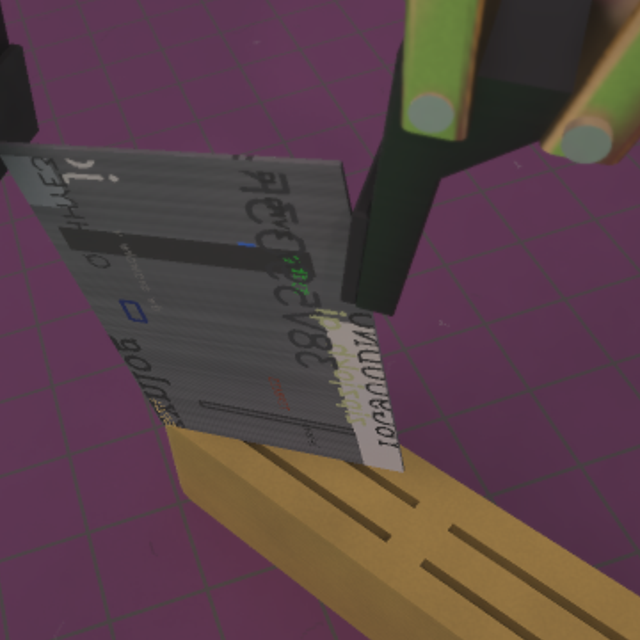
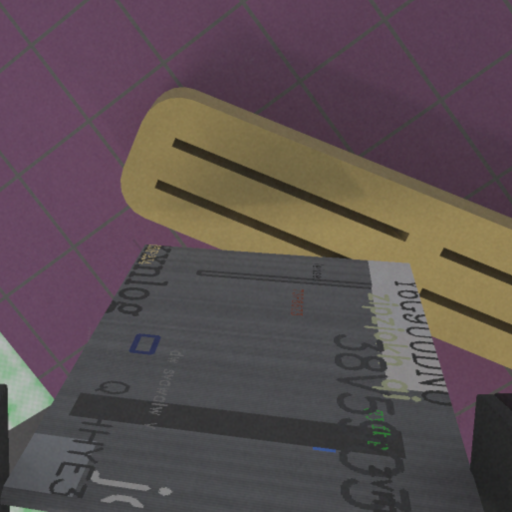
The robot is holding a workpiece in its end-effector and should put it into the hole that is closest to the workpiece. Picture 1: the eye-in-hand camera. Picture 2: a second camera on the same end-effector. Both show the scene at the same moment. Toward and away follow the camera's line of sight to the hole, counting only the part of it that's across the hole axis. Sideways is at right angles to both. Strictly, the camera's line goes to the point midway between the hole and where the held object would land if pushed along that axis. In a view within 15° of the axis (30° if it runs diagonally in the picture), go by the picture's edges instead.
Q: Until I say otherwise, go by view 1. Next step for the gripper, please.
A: Tilt the workpiece's back end 9° to the right and 2° further from the camera, pivoting on its tip. Turn it 21° clockwise, as seen from its back end. Shift the workpiece 1.5 mm to the right and 1.9 mm further from the camera. Then slide it straight in.
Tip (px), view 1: [276, 445]
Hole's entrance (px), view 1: [285, 465]
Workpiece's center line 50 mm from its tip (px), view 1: [217, 305]
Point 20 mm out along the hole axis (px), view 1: [281, 416]
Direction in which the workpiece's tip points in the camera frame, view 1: [0.28, 0.57, 0.77]
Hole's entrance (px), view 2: [270, 230]
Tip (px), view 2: [271, 255]
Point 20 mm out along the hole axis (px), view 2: [279, 255]
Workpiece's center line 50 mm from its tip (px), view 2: [254, 373]
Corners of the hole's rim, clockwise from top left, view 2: [159, 179], [387, 273], [383, 281], [155, 188]
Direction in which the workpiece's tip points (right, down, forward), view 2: [0.25, -0.31, 0.92]
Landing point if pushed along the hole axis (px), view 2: [267, 240]
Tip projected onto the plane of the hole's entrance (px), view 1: [278, 473]

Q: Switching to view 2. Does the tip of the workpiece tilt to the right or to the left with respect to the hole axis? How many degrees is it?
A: Right, 9°

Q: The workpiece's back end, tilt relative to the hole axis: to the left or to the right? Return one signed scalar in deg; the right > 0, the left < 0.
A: -9
